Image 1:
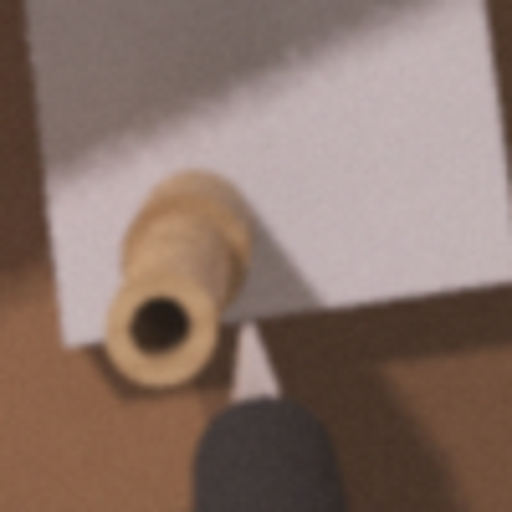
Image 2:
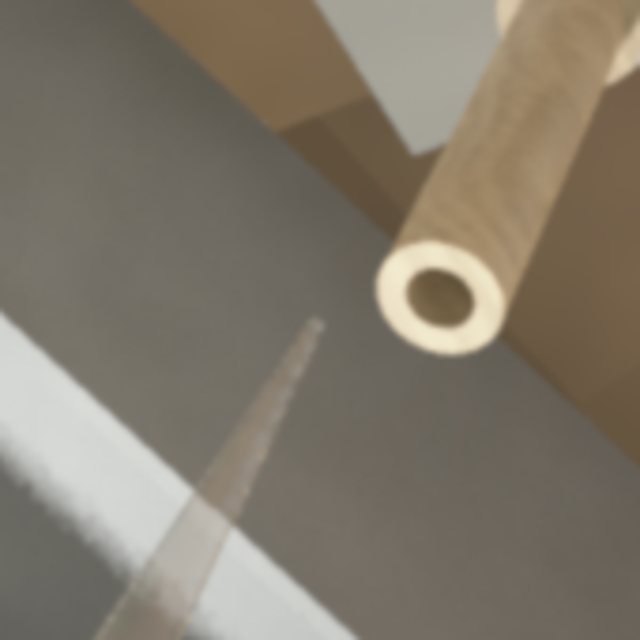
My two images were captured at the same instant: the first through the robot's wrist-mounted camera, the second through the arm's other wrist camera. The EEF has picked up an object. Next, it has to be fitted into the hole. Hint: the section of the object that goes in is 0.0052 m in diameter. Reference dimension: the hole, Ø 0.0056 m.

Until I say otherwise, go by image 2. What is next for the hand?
Swing the object's tail end 3° to the far side, pivoting on its tip. Shift the object 7 mm right and 4 mm to the far side. Then guide it straight in.
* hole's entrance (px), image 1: (160, 327)
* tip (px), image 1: (248, 330)
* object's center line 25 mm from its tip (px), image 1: (255, 395)
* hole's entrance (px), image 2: (440, 298)
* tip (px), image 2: (316, 324)
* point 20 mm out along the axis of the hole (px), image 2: (368, 448)
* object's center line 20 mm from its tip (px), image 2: (231, 475)
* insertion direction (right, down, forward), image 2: [0.36, -0.42, 0.83]
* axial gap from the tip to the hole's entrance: 15 mm
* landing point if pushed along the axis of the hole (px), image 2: (374, 215)
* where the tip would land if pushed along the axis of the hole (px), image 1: (251, 303)
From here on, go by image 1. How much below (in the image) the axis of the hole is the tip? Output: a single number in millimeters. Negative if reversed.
-2
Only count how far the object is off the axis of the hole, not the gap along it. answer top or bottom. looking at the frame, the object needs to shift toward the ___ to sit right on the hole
bottom
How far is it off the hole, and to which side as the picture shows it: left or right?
8 mm to the right
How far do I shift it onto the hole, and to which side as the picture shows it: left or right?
8 mm to the left
